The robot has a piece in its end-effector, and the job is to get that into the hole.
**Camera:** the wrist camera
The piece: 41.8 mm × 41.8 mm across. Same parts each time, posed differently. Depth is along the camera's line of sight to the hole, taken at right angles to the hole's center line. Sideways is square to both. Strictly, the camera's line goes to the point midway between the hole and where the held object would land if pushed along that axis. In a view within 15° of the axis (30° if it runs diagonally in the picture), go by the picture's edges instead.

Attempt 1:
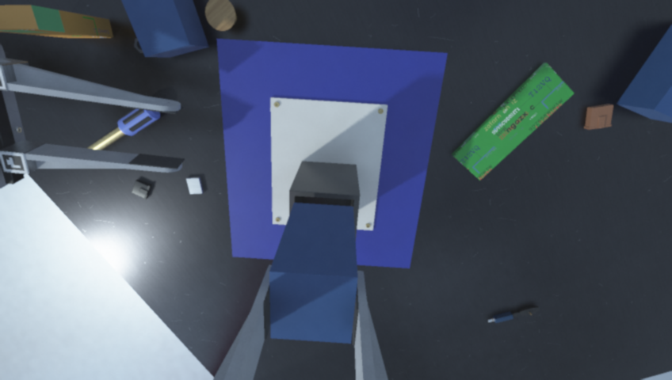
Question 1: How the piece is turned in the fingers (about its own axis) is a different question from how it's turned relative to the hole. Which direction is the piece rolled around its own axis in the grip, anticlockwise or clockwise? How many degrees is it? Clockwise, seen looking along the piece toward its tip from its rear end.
0°
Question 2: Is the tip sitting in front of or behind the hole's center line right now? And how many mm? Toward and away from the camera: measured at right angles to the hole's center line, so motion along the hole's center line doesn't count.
0 mm
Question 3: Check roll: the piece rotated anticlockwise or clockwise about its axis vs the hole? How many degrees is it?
0°
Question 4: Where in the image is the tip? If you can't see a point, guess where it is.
[322, 230]
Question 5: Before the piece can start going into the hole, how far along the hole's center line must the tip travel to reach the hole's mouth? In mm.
10 mm

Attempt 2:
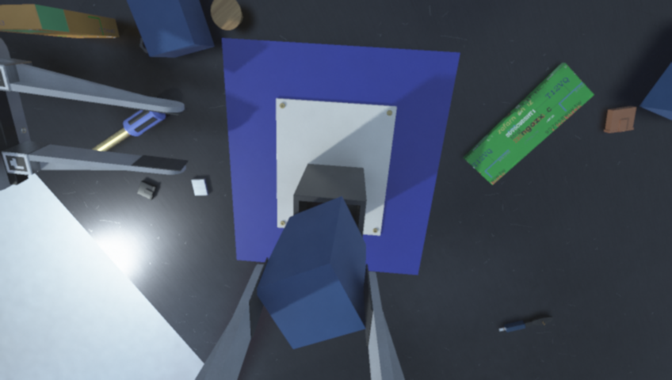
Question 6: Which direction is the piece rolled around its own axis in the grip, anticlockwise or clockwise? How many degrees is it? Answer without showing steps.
Anticlockwise, 29°
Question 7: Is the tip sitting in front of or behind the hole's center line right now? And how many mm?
0 mm
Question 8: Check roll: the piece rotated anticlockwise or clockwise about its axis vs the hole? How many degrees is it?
Anticlockwise, 29°
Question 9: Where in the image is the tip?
[327, 230]
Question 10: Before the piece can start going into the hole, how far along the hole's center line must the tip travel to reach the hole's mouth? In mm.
1 mm

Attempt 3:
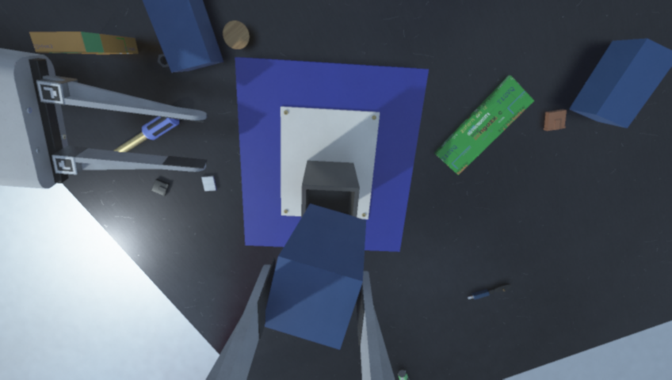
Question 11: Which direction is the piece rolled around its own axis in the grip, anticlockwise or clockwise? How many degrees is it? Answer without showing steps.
Clockwise, 11°
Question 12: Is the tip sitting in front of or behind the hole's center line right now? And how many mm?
In front, 9 mm
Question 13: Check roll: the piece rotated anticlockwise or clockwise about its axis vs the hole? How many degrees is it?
Clockwise, 11°
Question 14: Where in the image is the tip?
[330, 237]
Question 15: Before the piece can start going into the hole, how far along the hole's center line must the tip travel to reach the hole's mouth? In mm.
60 mm

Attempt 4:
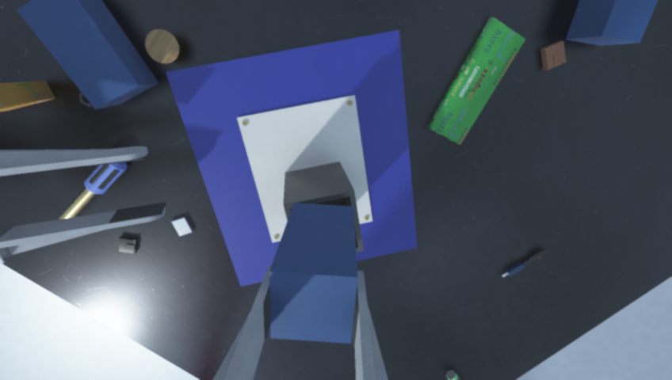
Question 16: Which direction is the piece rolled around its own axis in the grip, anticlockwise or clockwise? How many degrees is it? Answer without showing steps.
0°
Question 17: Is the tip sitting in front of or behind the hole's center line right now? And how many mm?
In front, 1 mm
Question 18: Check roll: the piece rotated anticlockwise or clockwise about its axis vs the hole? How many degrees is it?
Clockwise, 13°
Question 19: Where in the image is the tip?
[322, 230]
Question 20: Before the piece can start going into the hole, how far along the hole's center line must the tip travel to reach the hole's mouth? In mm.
4 mm

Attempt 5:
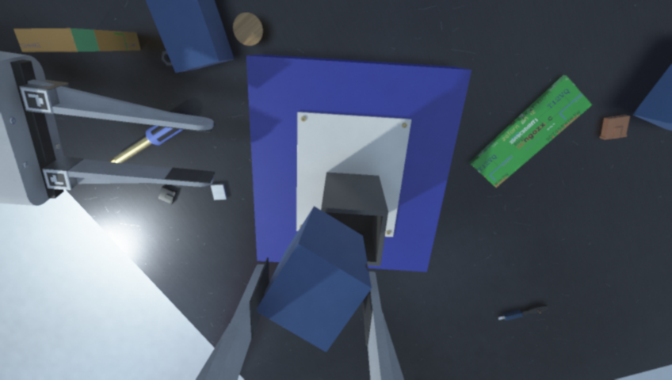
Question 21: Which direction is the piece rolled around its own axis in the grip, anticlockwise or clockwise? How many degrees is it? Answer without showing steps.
Clockwise, 29°
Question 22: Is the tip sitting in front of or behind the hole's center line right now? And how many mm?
In front, 6 mm
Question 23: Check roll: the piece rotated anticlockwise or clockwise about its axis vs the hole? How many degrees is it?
Clockwise, 28°
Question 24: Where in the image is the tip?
[323, 243]
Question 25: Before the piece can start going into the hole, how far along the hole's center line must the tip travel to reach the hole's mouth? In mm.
19 mm

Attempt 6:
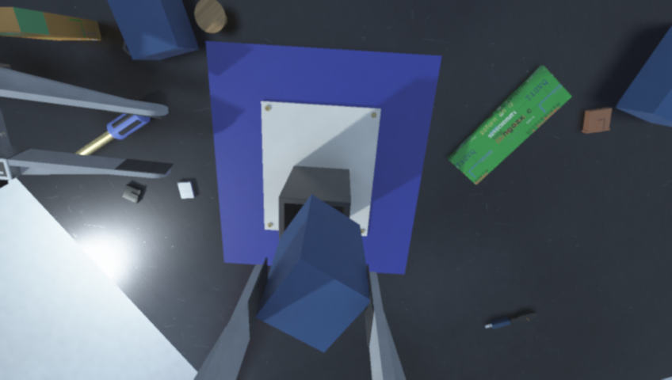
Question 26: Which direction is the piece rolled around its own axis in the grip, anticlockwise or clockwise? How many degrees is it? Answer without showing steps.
Clockwise, 32°
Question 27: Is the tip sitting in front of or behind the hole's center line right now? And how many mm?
In front, 3 mm
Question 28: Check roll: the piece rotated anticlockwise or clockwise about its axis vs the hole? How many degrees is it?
Clockwise, 32°
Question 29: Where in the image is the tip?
[319, 231]
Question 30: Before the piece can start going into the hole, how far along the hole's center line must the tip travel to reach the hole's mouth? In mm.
2 mm

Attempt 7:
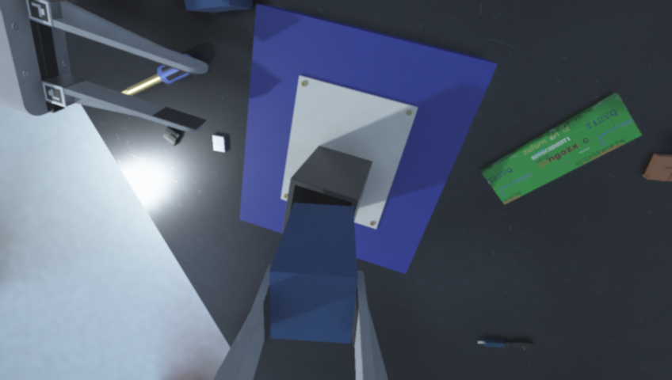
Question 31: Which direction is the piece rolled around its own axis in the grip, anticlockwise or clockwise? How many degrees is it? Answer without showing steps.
0°
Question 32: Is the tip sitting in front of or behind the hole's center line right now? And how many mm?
Behind, 1 mm
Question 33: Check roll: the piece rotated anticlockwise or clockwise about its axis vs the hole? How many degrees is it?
Anticlockwise, 10°
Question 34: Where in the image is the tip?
[322, 230]
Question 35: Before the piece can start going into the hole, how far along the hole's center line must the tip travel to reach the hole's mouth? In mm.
9 mm

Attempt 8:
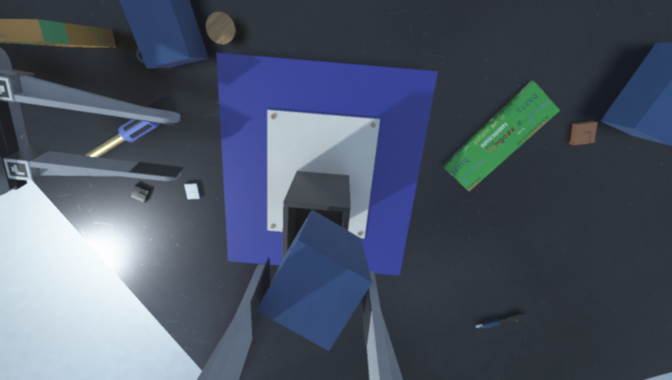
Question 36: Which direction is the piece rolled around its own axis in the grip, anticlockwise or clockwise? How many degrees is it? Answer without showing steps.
Clockwise, 27°
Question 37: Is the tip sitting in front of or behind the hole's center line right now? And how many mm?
0 mm
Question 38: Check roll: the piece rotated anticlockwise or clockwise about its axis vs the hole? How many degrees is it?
Clockwise, 26°
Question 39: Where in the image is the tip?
[322, 247]
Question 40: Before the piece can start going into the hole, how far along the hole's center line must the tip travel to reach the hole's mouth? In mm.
18 mm
